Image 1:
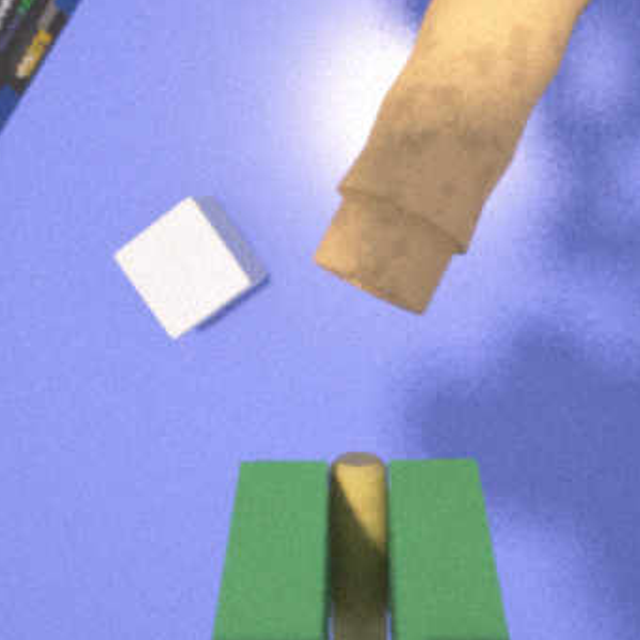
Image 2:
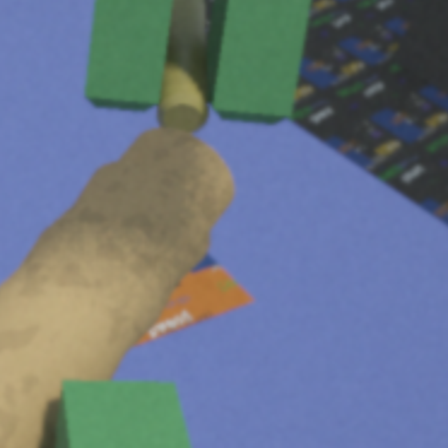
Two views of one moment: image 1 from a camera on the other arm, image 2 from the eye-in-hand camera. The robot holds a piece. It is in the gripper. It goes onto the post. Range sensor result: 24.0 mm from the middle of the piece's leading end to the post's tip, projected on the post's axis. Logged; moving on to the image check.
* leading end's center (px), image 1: [366, 288]
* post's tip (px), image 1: [358, 458]
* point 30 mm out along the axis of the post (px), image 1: [355, 231]
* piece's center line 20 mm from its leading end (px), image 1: [443, 137]
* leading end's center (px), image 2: [183, 170]
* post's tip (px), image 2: [182, 119]
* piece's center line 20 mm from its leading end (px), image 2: [100, 274]
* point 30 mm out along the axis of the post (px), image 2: [183, 249]
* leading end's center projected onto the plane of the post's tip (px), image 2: [182, 73]
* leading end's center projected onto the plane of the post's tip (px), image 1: [368, 482]

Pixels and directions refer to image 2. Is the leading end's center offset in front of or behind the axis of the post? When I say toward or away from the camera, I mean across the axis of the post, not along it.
in front

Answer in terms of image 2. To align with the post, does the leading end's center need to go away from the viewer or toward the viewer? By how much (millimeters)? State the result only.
8 mm away

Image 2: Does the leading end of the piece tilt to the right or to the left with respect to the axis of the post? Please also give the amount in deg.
29.0° right

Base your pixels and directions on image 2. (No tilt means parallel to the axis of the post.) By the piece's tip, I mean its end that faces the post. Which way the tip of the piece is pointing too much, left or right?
It points too much to the right.

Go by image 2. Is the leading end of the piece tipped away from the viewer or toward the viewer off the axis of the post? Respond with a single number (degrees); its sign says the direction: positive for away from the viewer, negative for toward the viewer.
-7.6

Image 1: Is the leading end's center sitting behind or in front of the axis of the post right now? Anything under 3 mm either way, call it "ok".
in front

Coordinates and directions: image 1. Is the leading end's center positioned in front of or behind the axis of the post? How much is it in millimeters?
8 mm in front

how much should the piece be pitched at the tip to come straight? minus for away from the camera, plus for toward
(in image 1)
-12.6°

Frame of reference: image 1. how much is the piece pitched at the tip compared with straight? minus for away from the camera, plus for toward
+12.6°

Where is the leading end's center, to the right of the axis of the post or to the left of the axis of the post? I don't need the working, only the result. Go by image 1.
right

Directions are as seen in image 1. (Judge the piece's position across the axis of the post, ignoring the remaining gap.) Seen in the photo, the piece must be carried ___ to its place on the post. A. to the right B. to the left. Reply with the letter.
B
